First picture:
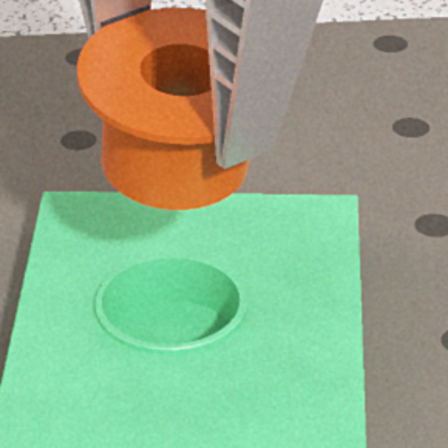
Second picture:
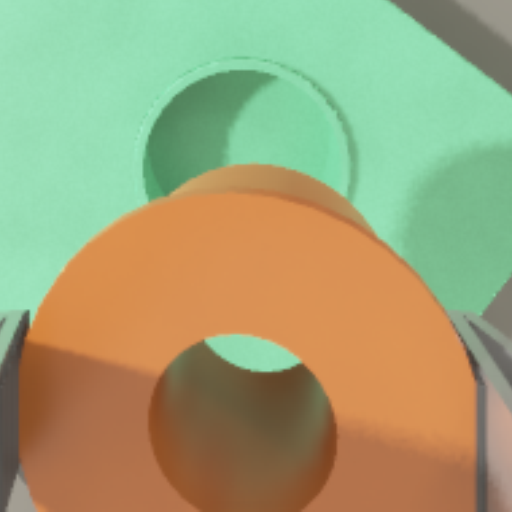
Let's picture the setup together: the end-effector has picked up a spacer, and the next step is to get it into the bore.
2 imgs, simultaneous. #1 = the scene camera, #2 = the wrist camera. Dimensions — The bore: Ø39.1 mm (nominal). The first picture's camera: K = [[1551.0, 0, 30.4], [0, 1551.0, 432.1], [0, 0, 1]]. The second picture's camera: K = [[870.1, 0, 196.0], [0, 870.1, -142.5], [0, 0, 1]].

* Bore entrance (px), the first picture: (170, 299)
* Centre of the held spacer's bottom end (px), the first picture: (174, 160)
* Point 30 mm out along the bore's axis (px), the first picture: (169, 212)
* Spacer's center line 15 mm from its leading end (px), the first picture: (178, 115)
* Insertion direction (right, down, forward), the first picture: [0.07, 0.73, 0.68]
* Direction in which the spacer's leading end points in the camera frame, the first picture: [0.01, 0.64, 0.77]
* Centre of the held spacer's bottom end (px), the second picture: (260, 298)
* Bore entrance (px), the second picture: (242, 168)
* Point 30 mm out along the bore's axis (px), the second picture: (251, 235)
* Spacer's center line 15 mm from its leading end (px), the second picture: (251, 356)
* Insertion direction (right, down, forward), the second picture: [0.00, -0.01, 1.00]
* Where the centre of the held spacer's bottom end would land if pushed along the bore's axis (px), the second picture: (243, 179)
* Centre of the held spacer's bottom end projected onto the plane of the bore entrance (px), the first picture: (176, 296)
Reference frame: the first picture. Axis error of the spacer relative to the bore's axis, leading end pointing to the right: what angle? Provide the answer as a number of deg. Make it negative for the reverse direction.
-4
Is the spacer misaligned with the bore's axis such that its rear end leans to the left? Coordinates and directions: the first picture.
No
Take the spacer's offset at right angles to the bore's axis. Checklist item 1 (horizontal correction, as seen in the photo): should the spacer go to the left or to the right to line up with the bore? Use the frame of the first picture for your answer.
Left
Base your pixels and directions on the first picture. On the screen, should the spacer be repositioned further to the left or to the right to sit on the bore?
It should be repositioned further to the left.
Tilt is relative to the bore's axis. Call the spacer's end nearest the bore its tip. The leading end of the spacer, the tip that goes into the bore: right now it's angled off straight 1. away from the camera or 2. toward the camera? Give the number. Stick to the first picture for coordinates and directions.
1
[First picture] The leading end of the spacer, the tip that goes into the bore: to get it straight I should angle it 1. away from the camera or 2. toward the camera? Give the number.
2
